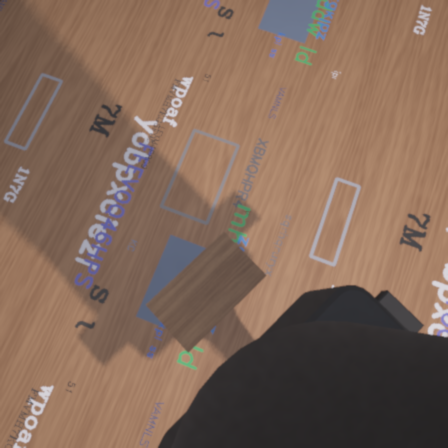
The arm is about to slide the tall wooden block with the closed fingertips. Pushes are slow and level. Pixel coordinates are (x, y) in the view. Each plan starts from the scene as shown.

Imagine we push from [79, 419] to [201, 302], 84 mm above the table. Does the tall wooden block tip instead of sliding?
Yes.

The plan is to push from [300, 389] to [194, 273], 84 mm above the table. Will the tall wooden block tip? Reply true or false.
true
